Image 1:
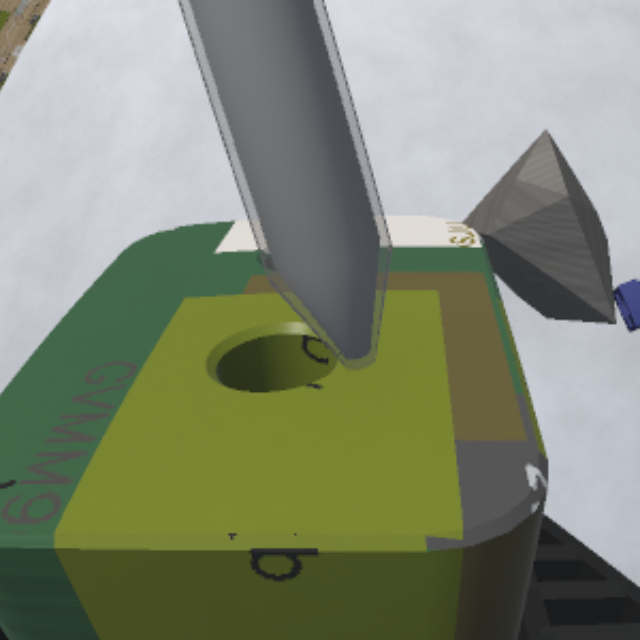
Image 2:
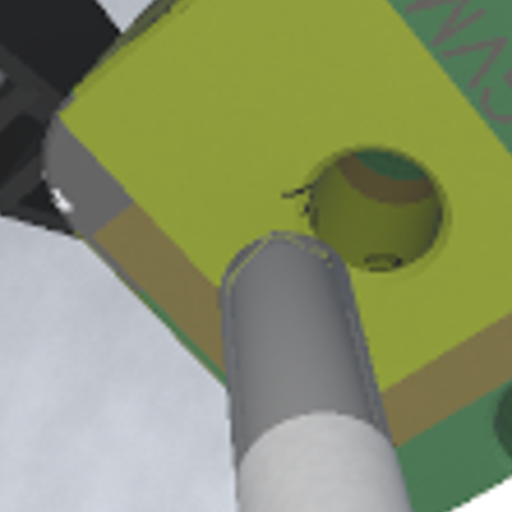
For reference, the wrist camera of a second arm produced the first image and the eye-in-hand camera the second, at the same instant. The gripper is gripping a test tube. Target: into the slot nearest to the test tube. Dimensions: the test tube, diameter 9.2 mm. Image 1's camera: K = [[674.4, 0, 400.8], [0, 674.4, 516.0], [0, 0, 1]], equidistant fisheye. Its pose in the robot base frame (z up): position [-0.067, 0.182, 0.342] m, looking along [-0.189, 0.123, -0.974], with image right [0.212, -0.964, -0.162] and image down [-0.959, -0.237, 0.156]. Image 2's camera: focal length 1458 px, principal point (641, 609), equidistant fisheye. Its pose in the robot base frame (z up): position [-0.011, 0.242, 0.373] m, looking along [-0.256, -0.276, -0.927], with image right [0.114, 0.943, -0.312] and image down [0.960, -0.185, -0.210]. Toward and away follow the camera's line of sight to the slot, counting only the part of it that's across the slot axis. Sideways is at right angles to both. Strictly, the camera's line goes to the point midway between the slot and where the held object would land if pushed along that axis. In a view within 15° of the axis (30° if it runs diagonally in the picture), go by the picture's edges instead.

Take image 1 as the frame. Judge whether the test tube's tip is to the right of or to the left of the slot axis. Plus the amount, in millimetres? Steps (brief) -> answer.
Leading end at (360, 363), slot at (275, 354)
Gap along the axis ≈ 0.5 mm
Pushed straight in, it lands at (361, 368)
Its miss has a component of 84.1 px right
Scale that way ≈ 12.72 px/mm
Offset = 84.1 / 12.72 = 6.6 mm
Answer: Right, 6.6 mm
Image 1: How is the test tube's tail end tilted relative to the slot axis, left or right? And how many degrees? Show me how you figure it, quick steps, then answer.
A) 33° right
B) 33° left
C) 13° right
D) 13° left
Leading end at (360, 363)
20 mm back along its center line: (283, 108)
If it were straight, that would be at (352, 99)
The difference has a component of 67.6 px left
At about 15.36 px/mm, that's 67.6 / 15.36 = 4.4 mm
Its tail end leans asin(4.4 / 20) = 13° that way, so its leading end points right
Answer: D
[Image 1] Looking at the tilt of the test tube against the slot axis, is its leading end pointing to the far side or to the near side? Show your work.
If it were straight, the test tube would be seen about 60° from end-on
It's seen about 69° from end-on
Its tail end leans 69 - 60 = 9° to the far side, so its leading end points to the near side
Answer: Near side
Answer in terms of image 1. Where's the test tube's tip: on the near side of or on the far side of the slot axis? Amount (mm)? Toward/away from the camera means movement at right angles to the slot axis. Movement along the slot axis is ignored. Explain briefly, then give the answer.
Image 1: leading end at (360, 363), slot at (275, 354)
Image 2: leading end at (277, 244), slot at (373, 216)
Let g be the gap along the axis, d the offset away from image 1's camera, and s the offset to the right in image 1
s ≈ 6.6 mm
In image 1 it looks -1.5 mm out along the axis: 0.88 g + 0.48 d - 0.03 s = -1.5
In image 2 it looks -6.1 mm across the axis (right is positive): 0.9 d - 0.44 s = -6.1
Solving: g = 0.5 mm, d = -3.6 mm
Answer: Near side, 3.6 mm
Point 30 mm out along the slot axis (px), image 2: (296, 456)
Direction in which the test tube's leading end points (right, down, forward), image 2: [-0.28, -0.62, 0.74]
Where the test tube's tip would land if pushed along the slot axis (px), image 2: (278, 241)
